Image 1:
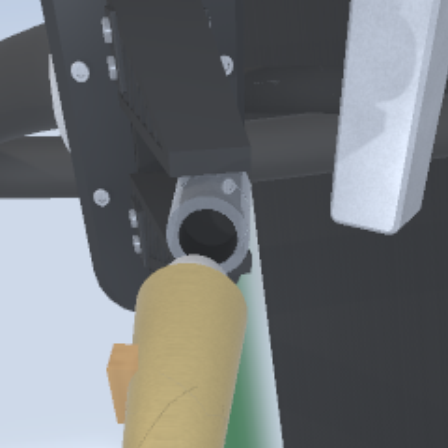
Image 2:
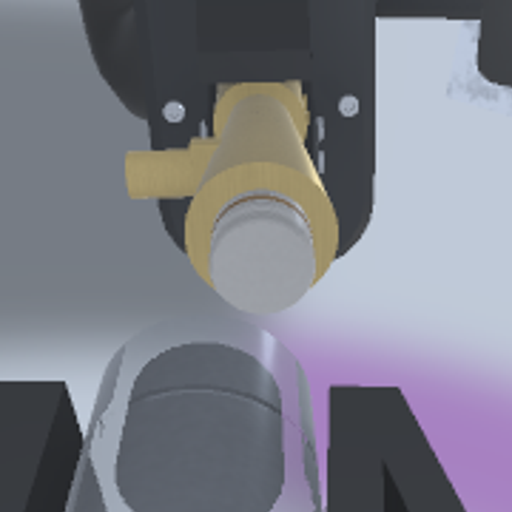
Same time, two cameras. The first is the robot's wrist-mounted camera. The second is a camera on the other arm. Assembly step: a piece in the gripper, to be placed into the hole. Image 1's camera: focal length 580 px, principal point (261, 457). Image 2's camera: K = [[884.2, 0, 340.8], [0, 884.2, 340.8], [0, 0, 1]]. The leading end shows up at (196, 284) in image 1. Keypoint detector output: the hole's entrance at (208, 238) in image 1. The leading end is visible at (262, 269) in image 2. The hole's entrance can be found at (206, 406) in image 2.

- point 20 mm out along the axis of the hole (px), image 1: (201, 289)
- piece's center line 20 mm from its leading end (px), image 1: (186, 355)
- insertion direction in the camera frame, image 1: [0.00, -0.74, 0.68]
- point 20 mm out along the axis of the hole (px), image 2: (215, 296)
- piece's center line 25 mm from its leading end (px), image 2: (261, 188)
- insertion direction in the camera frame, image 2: [0.08, 0.50, -0.86]
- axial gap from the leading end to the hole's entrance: 26.4 mm
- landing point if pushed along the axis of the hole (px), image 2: (264, 406)
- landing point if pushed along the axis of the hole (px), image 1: (206, 215)

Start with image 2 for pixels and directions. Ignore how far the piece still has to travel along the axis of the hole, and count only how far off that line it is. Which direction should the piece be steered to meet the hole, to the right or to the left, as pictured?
It should be steered to the left.

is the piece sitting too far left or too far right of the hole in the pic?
too far right
